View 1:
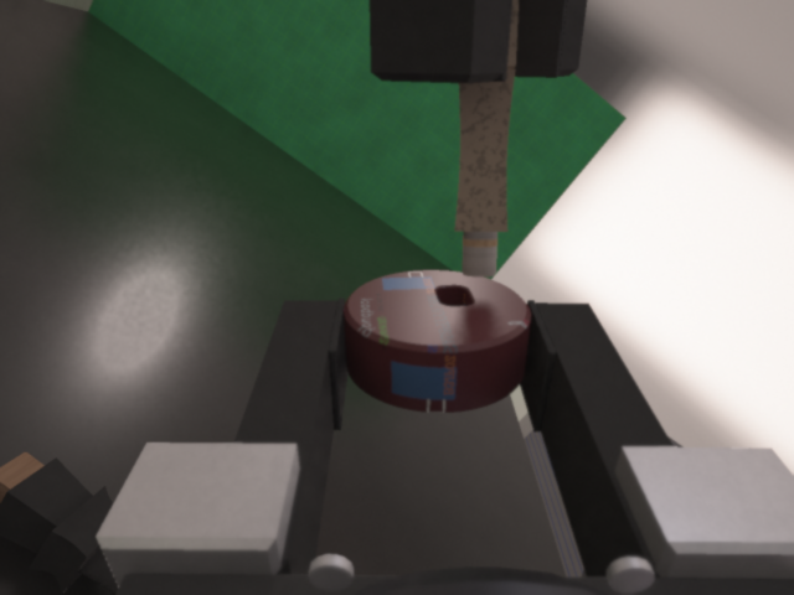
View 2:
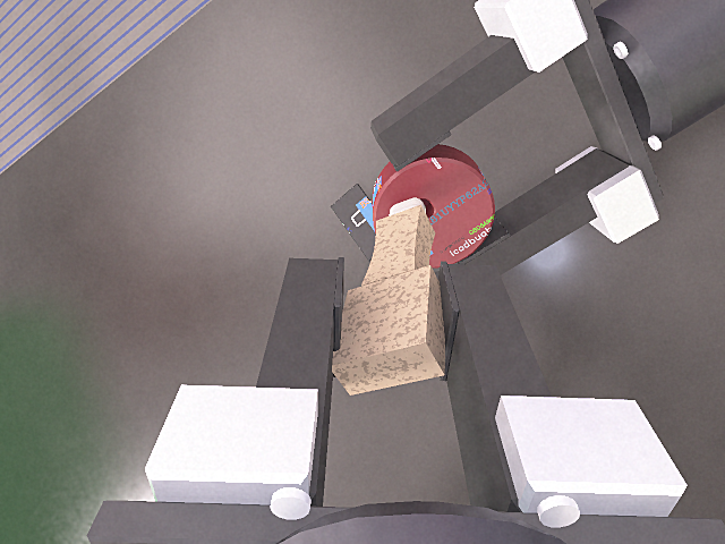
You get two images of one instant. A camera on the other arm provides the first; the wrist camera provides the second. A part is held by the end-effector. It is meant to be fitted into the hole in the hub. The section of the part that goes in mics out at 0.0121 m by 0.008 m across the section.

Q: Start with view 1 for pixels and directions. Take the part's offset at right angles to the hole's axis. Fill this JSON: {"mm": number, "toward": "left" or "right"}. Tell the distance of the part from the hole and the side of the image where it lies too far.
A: {"mm": 5.6, "toward": "right"}

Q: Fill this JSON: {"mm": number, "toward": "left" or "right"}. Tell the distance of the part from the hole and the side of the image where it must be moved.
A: {"mm": 5.6, "toward": "left"}

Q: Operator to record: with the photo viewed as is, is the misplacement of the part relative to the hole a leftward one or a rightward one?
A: Rightward

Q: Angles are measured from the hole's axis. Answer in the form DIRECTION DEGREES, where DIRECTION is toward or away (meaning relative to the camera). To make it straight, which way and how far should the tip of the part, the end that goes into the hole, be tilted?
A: away 10

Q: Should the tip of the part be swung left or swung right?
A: It should be swung left.

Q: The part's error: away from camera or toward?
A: Away from the camera.
